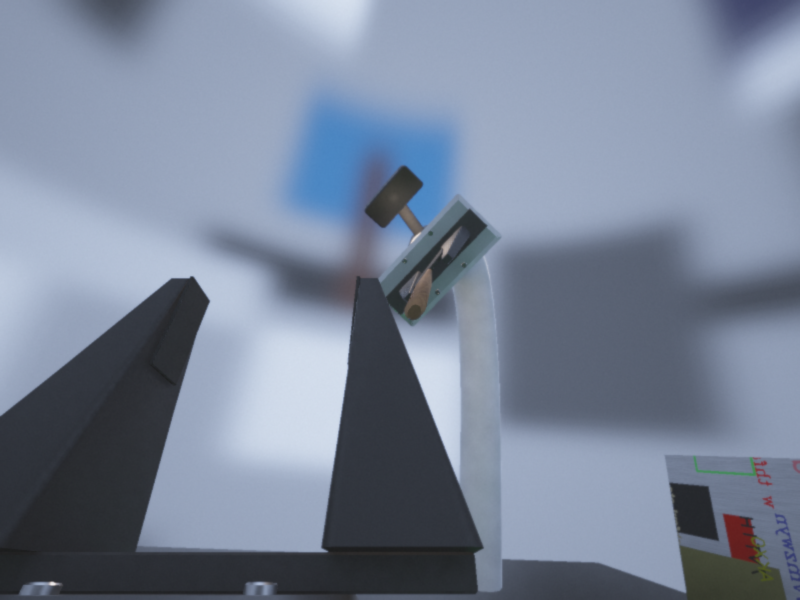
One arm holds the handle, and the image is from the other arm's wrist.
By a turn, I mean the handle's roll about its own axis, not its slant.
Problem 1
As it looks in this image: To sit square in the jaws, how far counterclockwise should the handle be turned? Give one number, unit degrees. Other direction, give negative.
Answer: -6

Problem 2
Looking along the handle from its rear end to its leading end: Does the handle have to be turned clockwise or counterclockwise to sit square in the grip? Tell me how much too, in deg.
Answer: counterclockwise, 6 degrees

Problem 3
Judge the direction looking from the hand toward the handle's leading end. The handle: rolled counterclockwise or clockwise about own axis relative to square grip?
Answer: clockwise
